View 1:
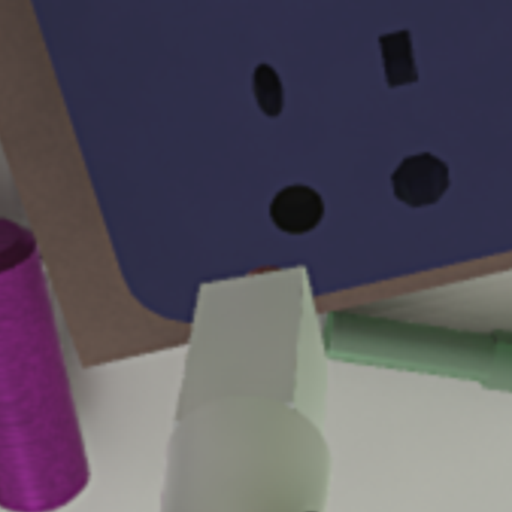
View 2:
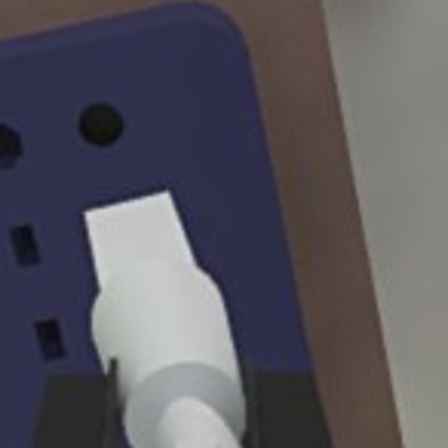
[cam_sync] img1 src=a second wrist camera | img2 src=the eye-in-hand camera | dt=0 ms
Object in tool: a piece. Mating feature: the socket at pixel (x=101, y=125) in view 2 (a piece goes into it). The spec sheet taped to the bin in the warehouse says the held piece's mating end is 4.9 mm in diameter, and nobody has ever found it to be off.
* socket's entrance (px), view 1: [297, 209]
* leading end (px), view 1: [269, 289]
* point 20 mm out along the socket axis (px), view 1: [312, 309]
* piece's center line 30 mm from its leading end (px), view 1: [245, 489]
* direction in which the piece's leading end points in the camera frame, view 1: [0.05, -0.60, 0.80]
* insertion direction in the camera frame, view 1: [-0.07, -0.61, 0.79]
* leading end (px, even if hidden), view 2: [131, 224]
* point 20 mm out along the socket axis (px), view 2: [93, 171]
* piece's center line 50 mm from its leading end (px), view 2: [190, 432]
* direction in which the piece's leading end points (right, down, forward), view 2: [-0.12, -0.37, 0.92]
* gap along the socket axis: 0.0243 m
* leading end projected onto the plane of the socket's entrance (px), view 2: [135, 163]
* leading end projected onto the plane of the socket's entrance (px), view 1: [255, 167]
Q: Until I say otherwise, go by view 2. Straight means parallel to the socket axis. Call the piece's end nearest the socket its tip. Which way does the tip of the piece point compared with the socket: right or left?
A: Left
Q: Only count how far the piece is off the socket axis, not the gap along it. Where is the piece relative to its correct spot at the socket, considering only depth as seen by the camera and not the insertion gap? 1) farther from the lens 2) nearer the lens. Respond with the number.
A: 1
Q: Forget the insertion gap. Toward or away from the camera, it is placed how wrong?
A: Too far away from the camera
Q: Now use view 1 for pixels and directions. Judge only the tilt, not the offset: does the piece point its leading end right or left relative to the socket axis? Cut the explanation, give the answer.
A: right
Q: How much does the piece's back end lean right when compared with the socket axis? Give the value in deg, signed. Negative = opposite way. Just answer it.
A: -7
